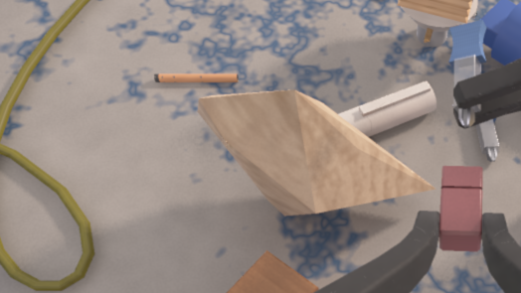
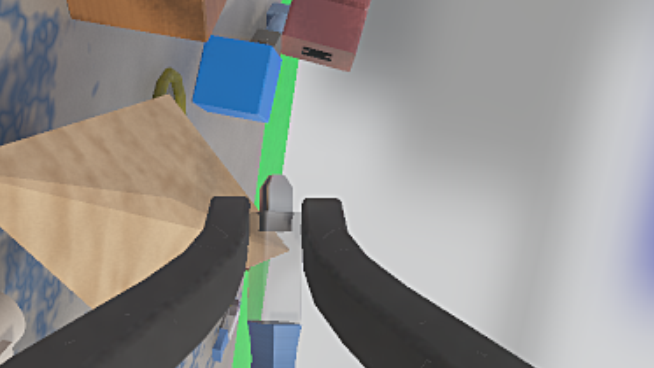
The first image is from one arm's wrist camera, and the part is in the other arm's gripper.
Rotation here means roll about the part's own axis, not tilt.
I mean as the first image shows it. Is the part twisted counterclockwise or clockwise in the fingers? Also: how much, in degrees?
Counterclockwise, 22°
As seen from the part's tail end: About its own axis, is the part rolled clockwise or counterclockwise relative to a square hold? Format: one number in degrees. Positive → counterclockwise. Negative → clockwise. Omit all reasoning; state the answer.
-22
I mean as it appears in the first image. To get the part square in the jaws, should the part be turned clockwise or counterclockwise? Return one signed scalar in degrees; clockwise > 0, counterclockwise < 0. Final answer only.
+22
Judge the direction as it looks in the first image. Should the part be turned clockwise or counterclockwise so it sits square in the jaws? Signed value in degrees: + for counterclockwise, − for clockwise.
-22
